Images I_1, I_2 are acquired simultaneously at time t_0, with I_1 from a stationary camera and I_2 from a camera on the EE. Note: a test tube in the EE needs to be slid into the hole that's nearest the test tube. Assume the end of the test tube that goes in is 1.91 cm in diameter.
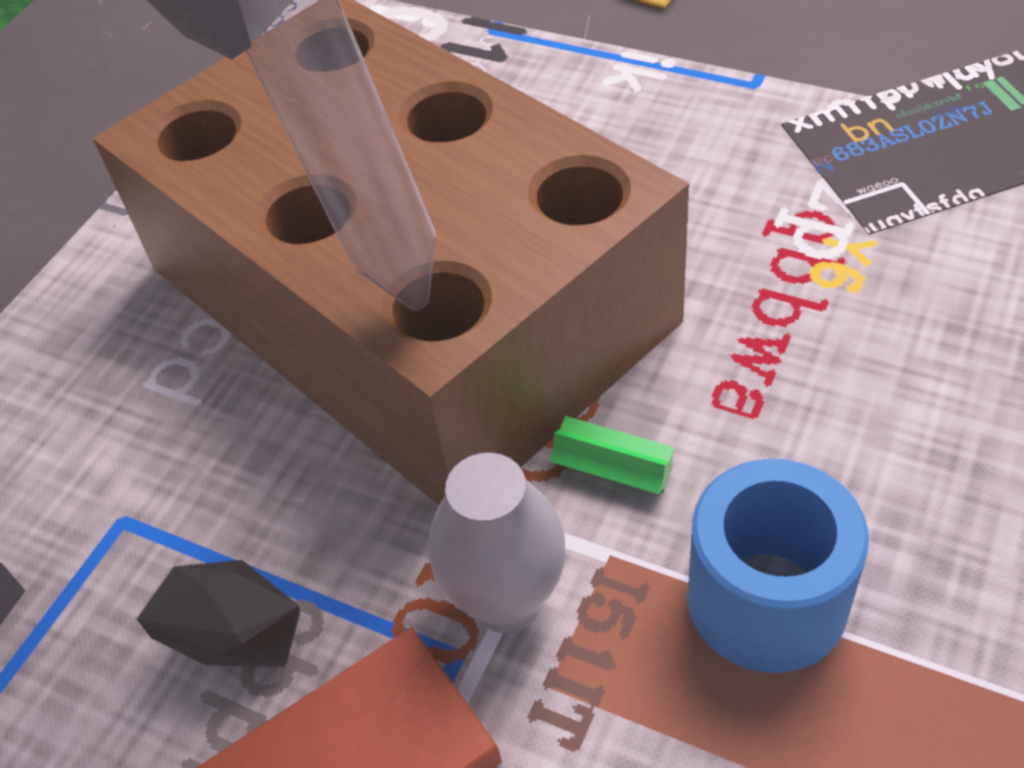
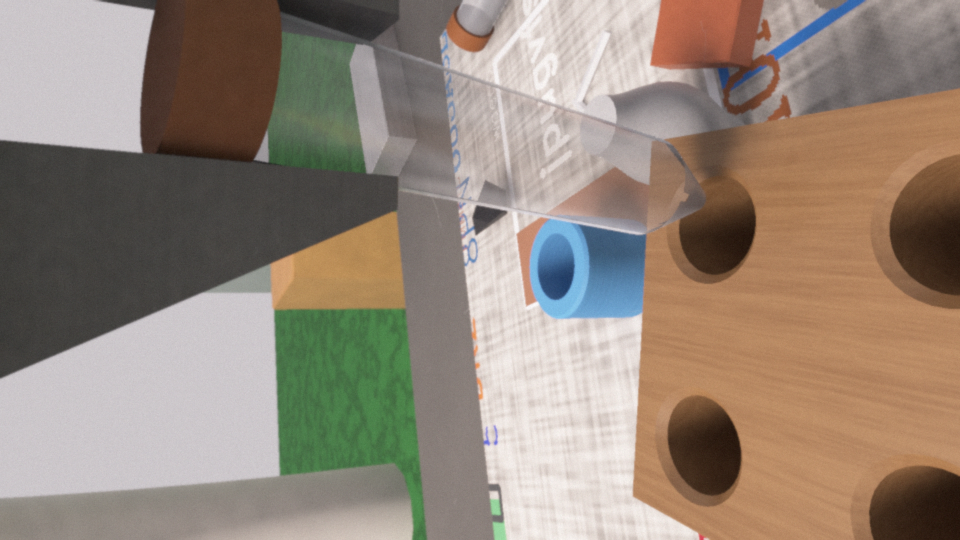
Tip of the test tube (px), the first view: (418, 302)
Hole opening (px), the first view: (437, 300)
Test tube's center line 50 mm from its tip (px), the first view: (336, 122)
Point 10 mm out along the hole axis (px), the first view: (430, 269)
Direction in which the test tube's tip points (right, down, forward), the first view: [0.26, 0.65, 0.72]
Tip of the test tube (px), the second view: (696, 199)
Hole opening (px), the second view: (708, 225)
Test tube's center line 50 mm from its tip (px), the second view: (515, 153)
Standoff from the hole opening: 3.7 mm
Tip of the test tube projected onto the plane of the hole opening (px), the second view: (709, 200)
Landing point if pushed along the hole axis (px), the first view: (421, 313)

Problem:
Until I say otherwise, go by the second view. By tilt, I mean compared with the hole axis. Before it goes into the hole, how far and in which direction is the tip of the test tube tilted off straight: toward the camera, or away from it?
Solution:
9.4° away from the camera

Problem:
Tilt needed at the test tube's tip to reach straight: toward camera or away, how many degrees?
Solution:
Toward, 9.4°

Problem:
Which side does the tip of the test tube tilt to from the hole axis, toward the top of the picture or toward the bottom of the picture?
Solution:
Down

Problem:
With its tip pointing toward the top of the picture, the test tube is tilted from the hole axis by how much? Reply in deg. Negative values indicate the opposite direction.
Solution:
-5.4

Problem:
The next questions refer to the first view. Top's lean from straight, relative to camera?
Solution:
5.5° away from the camera.

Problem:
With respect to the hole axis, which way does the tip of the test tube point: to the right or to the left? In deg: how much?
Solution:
Right, 9.3 deg

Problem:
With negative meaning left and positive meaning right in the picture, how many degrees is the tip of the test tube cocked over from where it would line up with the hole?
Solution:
9.3°

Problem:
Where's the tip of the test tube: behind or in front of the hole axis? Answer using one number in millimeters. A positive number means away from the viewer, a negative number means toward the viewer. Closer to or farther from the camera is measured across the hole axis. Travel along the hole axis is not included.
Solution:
-3.1

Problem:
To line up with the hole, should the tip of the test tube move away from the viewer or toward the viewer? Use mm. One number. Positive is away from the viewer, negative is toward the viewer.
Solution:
3.1
